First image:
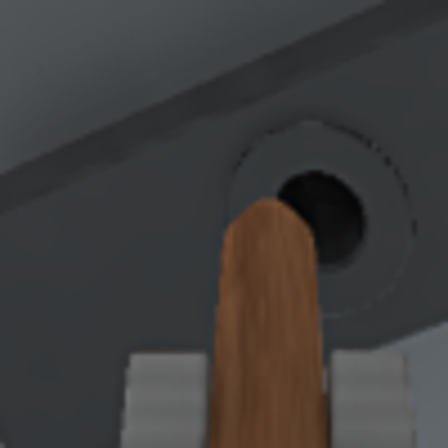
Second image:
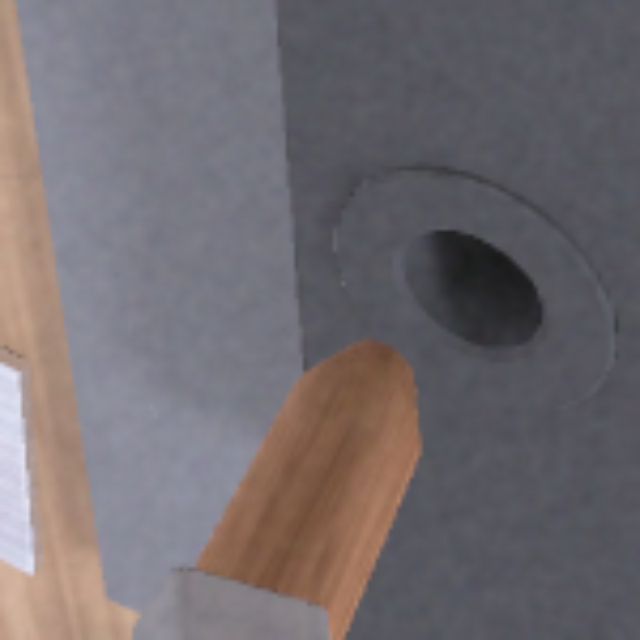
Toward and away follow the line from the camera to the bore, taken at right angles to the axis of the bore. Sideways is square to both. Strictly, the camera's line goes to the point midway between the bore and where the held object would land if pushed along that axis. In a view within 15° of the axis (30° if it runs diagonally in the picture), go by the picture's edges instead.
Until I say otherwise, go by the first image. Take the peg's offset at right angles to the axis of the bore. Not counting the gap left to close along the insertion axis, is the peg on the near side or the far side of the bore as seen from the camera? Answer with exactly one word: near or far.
near
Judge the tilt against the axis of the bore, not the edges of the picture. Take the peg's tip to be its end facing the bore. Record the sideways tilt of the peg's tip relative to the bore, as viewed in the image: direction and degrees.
Left, 11°
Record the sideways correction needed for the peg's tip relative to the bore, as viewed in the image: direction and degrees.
Right, 11°
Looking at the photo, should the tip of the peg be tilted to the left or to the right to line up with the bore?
To the right.
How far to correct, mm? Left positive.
-6 mm
